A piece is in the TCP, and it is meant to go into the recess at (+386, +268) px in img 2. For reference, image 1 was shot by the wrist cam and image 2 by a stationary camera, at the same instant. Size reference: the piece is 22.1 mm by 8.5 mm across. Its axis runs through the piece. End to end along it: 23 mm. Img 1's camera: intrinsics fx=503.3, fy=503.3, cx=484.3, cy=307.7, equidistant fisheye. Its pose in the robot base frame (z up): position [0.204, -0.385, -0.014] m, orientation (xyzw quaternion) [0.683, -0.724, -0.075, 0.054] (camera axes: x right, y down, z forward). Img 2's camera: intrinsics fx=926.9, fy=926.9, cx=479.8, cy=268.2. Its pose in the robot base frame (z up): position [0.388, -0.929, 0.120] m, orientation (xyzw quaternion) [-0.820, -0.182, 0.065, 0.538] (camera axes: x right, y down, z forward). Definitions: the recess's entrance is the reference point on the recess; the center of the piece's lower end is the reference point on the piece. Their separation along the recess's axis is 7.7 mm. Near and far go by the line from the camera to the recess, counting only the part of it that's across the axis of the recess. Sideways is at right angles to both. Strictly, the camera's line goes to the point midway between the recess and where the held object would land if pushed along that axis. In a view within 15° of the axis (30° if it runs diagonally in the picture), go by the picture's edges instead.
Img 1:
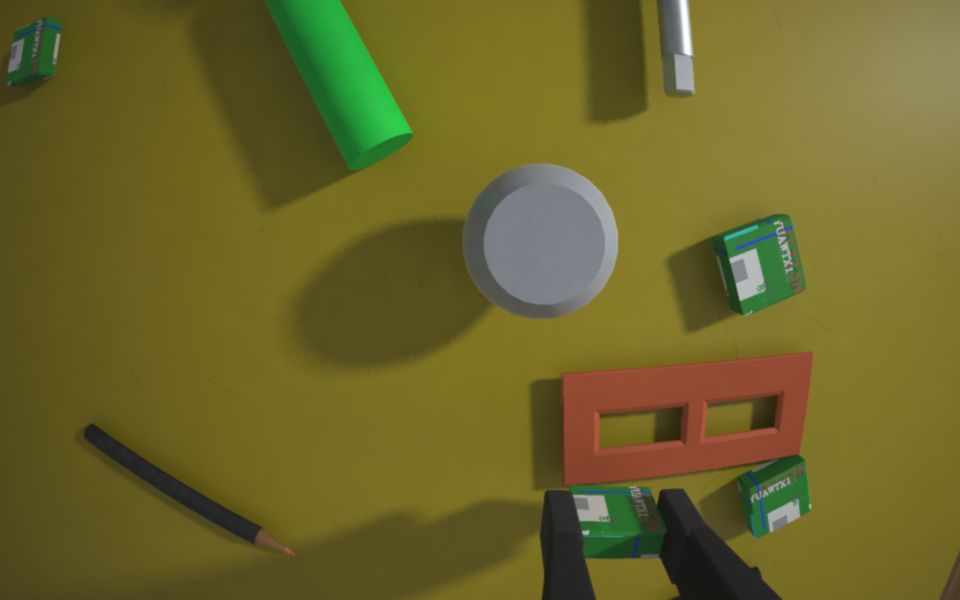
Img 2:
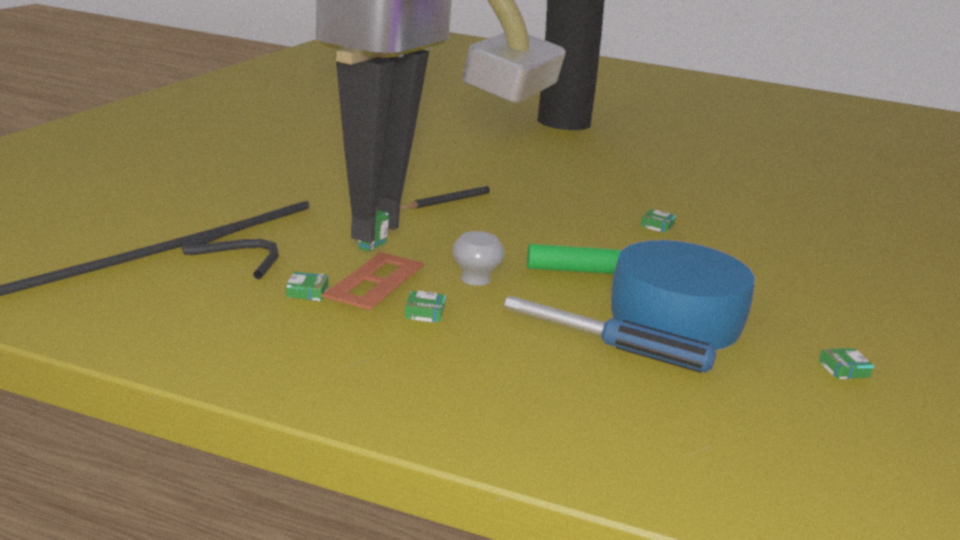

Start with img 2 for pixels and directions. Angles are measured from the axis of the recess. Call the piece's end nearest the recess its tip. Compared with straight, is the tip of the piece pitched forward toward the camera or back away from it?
The tip is pitched forward toward the camera.
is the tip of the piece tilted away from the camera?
no
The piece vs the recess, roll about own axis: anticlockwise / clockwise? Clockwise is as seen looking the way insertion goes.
Clockwise
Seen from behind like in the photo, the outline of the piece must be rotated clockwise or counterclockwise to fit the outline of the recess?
counterclockwise
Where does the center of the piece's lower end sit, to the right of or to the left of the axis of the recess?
Left
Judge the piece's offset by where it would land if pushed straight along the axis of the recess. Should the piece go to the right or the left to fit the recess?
It should go to the right.
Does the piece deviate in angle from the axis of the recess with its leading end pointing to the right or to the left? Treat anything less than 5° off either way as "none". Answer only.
none
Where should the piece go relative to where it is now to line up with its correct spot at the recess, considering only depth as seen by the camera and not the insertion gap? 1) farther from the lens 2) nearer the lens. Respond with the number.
2
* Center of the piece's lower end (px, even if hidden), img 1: (607, 497)
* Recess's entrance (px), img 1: (642, 429)
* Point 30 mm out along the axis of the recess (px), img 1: (675, 481)
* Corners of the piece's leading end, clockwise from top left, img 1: (572, 486), (645, 487), (641, 508), (569, 507)
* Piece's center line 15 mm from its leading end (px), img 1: (615, 529)
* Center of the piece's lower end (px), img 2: (372, 246)
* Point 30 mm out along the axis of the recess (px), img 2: (388, 226)
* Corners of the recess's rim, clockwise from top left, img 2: (370, 273), (387, 260), (401, 263), (385, 276)
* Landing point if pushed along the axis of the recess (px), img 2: (371, 257)
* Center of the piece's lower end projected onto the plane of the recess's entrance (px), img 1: (602, 484)
